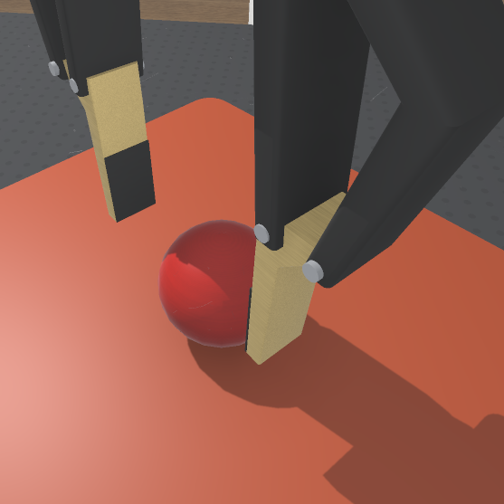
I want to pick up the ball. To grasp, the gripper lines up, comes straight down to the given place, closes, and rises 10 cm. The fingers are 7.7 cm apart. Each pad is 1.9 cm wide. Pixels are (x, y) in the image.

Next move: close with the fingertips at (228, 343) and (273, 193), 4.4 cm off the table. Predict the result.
It slips out of the fingers as they lift.
